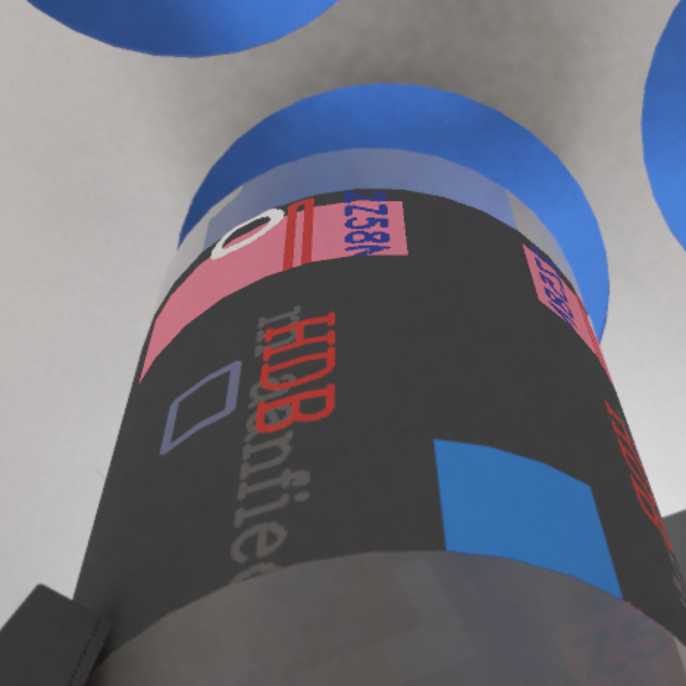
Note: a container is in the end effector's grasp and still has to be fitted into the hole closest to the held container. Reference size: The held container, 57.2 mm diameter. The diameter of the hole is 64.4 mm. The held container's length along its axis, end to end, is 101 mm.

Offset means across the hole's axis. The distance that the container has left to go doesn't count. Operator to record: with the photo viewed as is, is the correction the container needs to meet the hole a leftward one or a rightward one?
Rightward
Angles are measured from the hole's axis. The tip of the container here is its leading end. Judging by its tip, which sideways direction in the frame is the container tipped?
Left
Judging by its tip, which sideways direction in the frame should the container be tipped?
Right
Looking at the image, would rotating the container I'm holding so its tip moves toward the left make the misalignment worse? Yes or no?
Yes
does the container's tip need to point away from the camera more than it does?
yes
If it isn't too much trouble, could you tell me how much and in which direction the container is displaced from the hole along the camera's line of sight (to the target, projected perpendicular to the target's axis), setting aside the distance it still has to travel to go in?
1.0 mm toward the camera
